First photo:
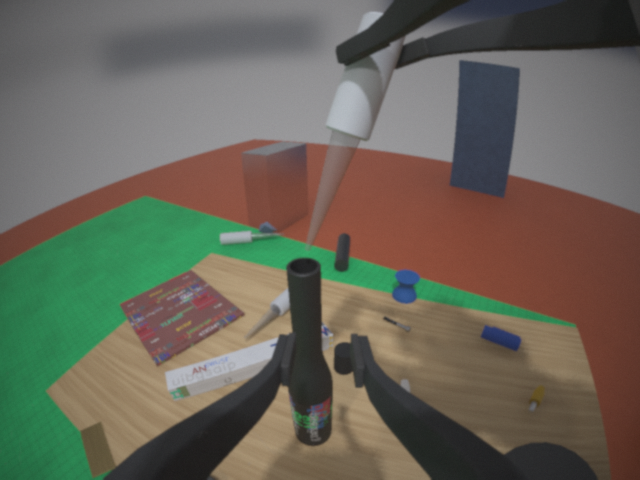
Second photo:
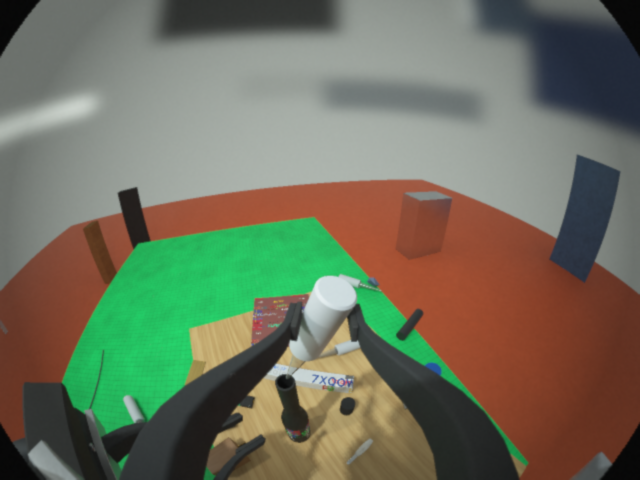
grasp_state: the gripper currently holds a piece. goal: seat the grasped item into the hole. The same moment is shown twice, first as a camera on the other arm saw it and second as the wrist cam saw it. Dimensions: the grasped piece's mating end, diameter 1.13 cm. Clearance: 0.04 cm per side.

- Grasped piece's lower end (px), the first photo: (307,249)
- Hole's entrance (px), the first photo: (303,265)
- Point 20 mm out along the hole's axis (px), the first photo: (301,223)
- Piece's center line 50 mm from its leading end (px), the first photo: (346,136)
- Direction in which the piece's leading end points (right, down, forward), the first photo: [-0.30, 0.87, 0.40]
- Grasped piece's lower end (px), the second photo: (287,377)
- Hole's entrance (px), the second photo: (285,381)
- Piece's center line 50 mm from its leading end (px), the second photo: (305,348)
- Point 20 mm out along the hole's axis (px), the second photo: (281,368)
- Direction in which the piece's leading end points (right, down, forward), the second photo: [-0.30, 0.78, 0.54]
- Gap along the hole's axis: 7.1 mm
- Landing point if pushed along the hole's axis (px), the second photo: (288,382)
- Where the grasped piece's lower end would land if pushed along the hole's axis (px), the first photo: (308,263)

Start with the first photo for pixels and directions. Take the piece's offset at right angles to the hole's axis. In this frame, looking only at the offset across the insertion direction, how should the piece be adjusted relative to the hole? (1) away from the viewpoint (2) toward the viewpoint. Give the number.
2

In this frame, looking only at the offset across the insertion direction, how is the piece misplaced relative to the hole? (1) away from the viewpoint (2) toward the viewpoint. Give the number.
1

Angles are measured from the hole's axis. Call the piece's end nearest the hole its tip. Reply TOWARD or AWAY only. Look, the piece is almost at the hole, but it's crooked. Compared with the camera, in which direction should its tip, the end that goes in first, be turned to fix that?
AWAY

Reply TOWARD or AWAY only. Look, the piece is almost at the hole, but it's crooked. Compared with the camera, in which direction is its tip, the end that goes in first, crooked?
TOWARD

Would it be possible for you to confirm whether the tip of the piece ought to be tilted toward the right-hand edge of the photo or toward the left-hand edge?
It ought to be tilted toward the right-hand edge.

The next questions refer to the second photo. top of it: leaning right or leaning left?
right

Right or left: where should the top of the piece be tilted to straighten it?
left
